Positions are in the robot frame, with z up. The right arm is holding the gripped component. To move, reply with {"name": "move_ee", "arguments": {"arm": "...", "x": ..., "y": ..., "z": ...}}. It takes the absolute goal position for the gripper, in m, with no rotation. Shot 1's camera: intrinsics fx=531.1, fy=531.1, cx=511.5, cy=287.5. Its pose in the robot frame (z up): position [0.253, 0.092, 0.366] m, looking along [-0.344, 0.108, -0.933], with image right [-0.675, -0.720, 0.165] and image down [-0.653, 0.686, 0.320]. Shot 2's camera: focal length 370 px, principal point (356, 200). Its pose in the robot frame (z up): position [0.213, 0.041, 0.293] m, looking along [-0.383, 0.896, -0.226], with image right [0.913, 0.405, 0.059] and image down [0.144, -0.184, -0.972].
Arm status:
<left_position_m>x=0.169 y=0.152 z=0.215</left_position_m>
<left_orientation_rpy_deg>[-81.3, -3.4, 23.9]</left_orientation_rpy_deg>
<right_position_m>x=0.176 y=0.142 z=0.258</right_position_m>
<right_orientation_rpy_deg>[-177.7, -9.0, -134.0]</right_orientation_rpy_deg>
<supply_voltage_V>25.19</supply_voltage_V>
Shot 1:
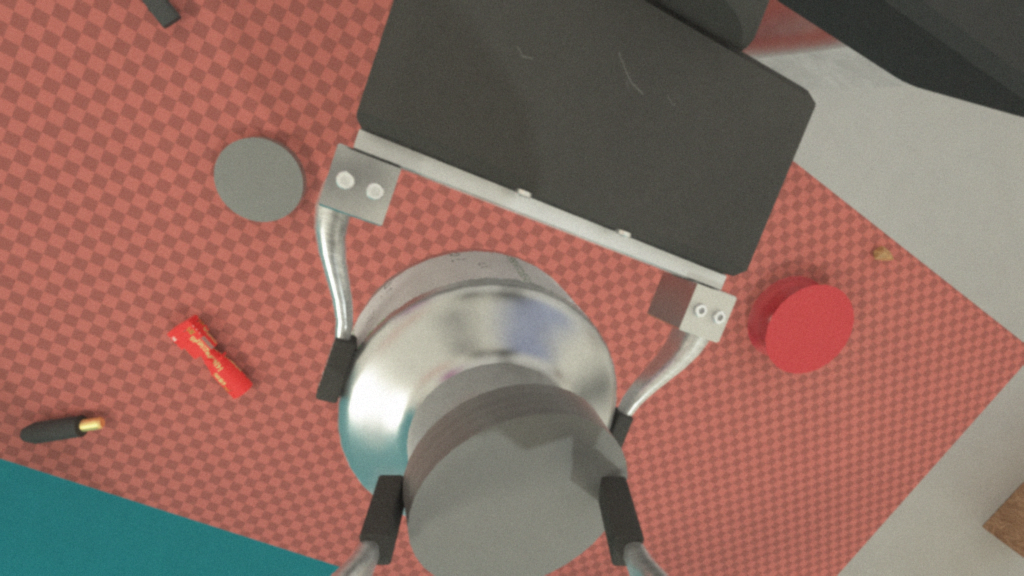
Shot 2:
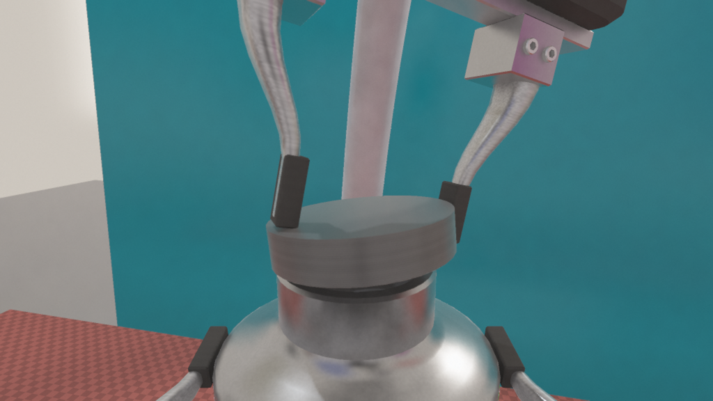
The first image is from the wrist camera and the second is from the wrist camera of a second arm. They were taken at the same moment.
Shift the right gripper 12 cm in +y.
{"name": "move_ee", "arguments": {"arm": "right", "x": 0.176, "y": 0.262, "z": 0.258}}

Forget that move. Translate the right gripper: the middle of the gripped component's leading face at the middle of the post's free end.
{"name": "move_ee", "arguments": {"arm": "right", "x": 0.172, "y": 0.146, "z": 0.252}}
